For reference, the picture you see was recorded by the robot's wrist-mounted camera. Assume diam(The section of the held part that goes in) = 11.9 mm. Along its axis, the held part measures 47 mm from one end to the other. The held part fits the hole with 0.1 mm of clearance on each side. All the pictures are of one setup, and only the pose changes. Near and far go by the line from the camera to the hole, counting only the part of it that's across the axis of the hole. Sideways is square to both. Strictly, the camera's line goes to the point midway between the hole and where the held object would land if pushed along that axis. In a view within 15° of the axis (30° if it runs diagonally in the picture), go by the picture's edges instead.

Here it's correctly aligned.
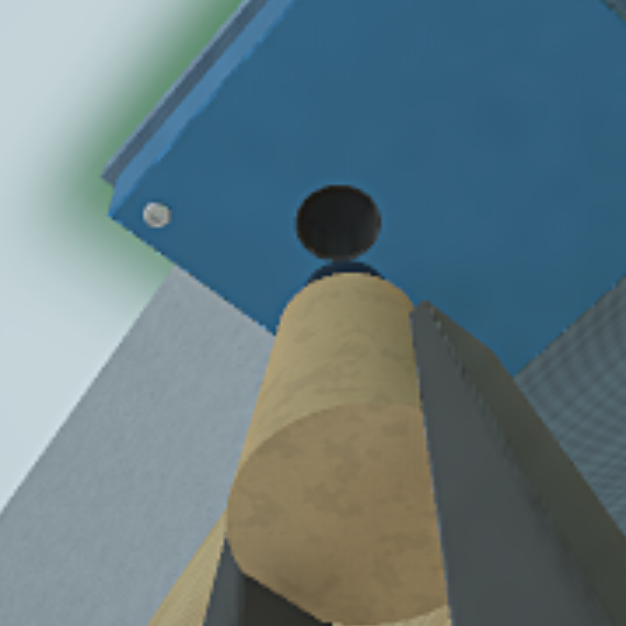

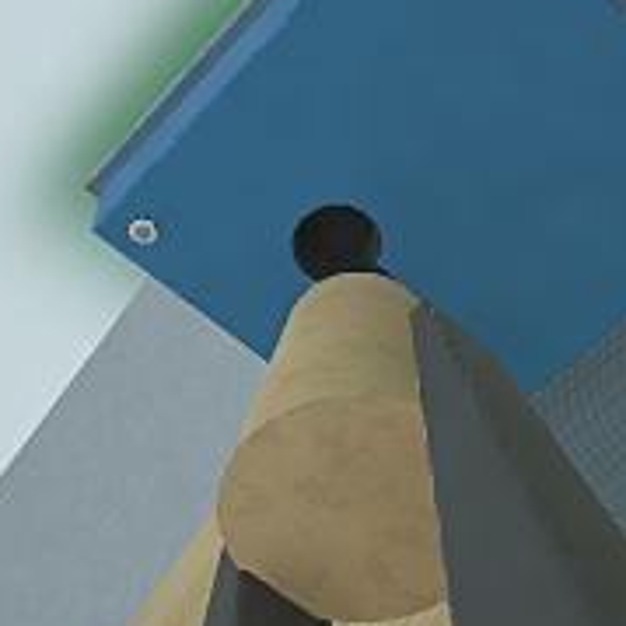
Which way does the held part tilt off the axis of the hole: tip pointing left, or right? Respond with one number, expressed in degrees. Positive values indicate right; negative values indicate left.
3
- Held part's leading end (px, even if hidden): (358, 298)
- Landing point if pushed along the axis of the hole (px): (353, 259)

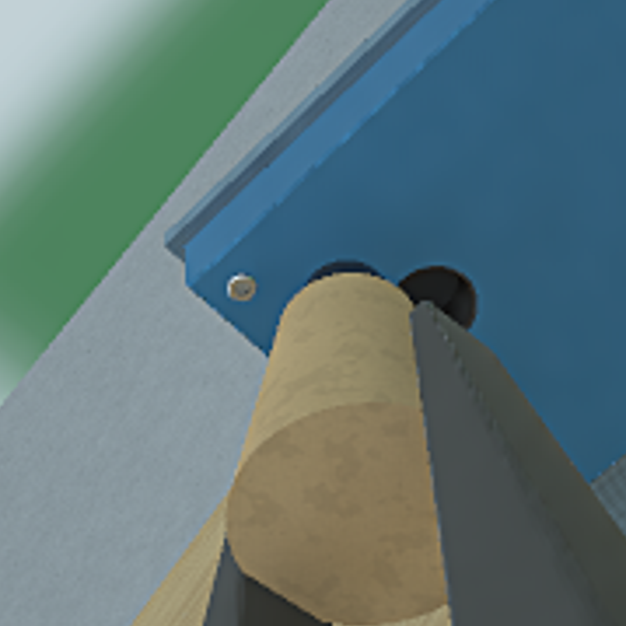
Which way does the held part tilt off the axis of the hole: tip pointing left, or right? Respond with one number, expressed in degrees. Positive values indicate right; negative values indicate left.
6
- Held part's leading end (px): (345, 296)
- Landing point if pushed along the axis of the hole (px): (340, 282)

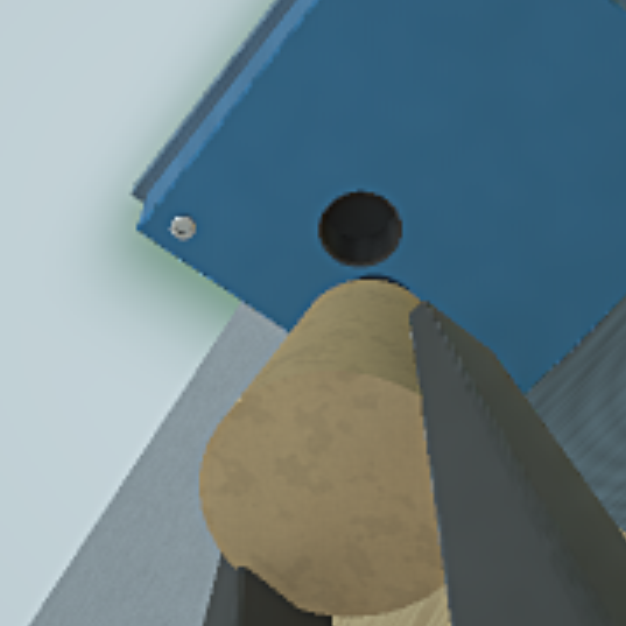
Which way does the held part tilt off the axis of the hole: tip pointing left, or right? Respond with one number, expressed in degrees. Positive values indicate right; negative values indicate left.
6
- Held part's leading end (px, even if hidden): (376, 313)
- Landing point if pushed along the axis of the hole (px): (370, 234)

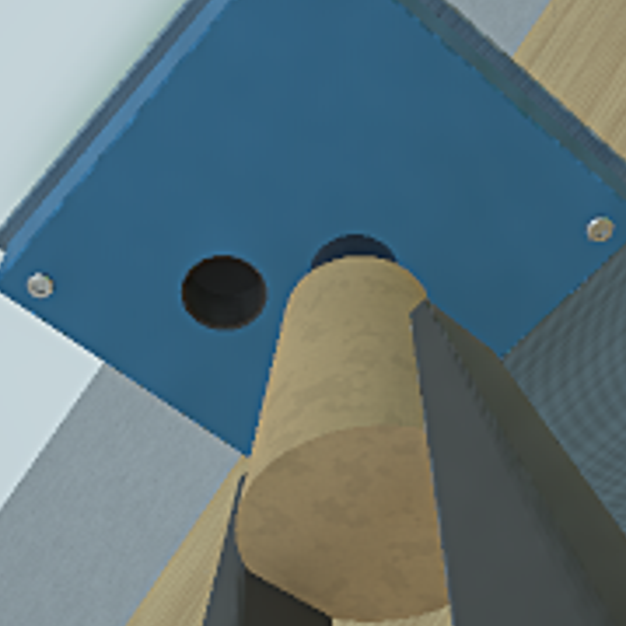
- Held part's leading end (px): (353, 269)
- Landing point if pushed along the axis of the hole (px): (346, 214)

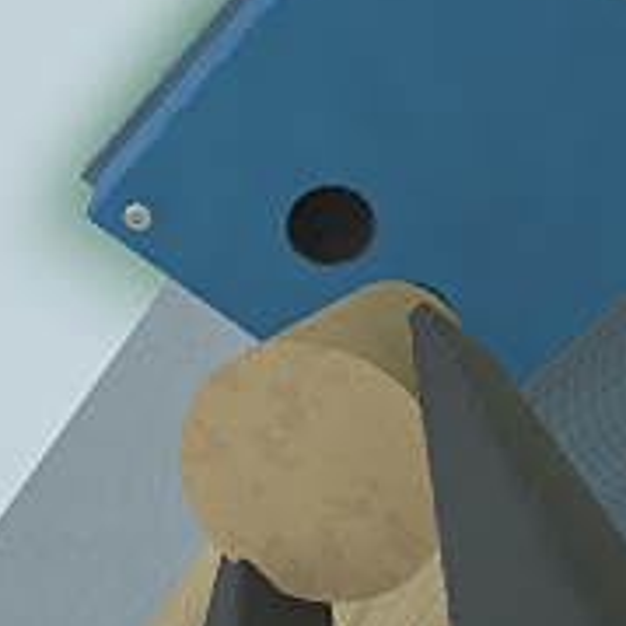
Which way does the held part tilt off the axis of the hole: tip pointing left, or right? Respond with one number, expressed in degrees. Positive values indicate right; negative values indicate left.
17
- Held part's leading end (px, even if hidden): (414, 322)
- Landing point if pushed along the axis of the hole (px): (404, 272)

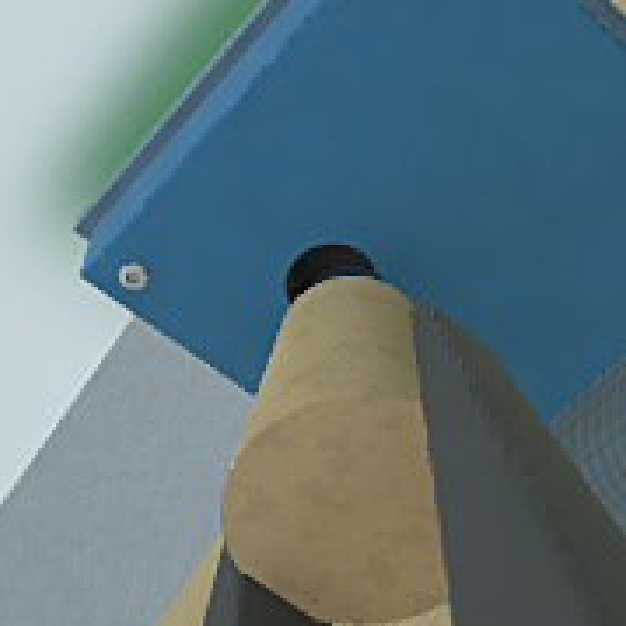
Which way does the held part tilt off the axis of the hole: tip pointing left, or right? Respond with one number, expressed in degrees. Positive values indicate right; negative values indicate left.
1
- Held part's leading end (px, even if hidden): (348, 302)
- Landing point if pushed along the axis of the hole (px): (347, 284)

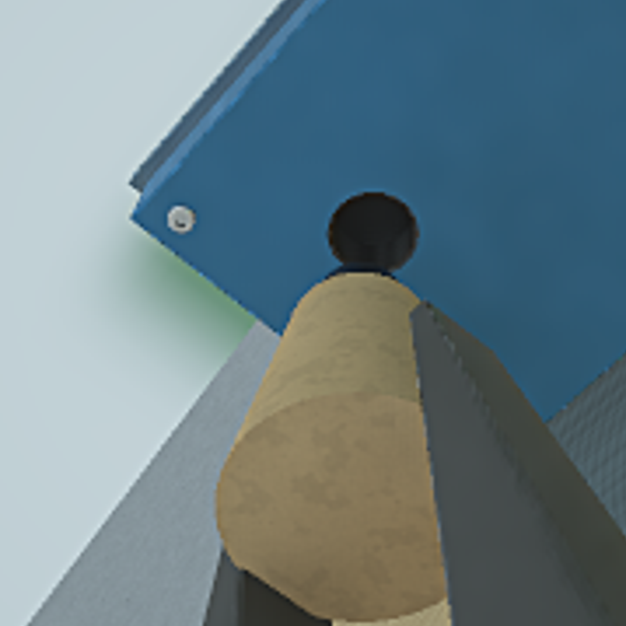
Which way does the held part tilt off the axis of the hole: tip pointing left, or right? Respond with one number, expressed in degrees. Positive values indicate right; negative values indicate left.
0
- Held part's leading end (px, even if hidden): (360, 298)
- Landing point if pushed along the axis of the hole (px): (361, 264)
